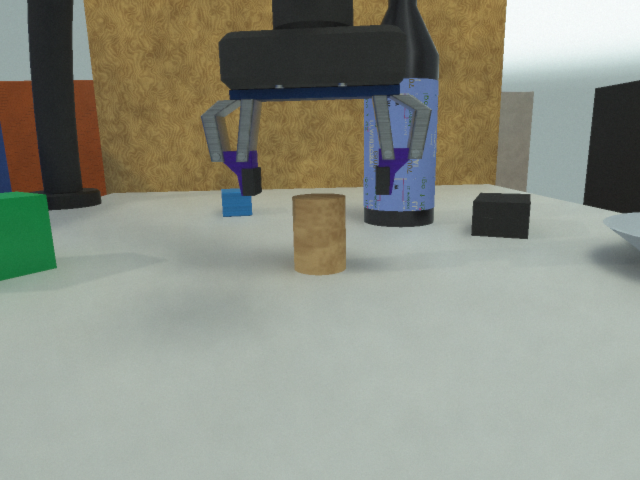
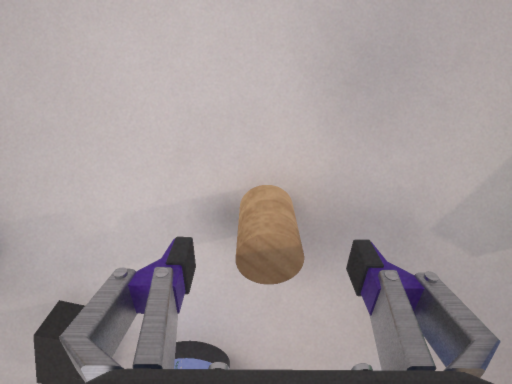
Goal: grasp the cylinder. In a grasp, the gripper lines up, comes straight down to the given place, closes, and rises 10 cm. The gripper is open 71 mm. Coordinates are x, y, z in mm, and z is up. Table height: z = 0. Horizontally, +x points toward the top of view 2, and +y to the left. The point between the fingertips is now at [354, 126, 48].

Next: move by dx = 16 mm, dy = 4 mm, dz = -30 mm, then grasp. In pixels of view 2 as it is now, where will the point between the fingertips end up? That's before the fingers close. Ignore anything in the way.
[261, 190]

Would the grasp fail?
Yes

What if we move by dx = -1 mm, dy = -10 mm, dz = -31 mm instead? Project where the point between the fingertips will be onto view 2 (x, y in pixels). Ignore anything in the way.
[287, 216]

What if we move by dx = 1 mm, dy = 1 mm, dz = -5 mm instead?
[269, 245]

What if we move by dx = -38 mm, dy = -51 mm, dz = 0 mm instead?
[365, 306]

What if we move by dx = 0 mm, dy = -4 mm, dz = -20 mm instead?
[278, 227]

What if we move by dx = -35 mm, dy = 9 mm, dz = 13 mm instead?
[253, 327]
